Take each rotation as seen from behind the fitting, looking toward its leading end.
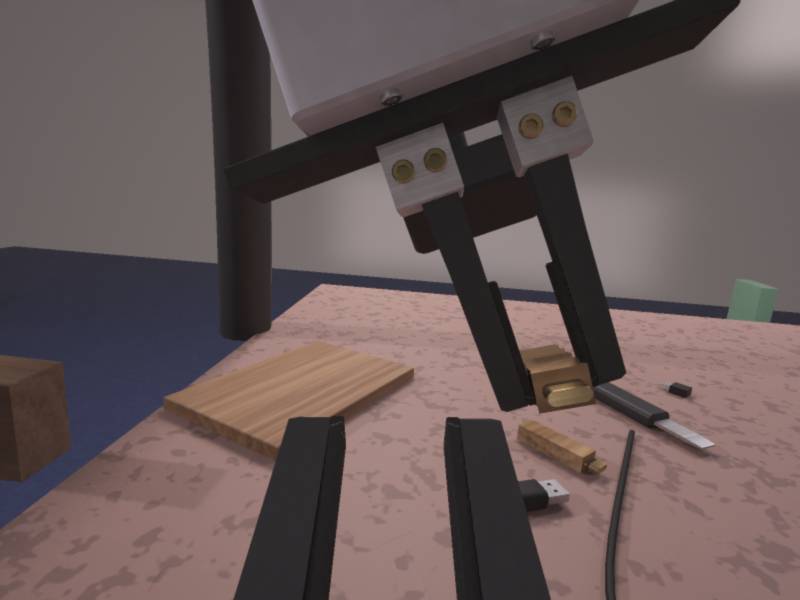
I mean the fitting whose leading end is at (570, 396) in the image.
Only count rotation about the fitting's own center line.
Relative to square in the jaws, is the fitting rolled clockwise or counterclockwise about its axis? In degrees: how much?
6.2 deg counterclockwise
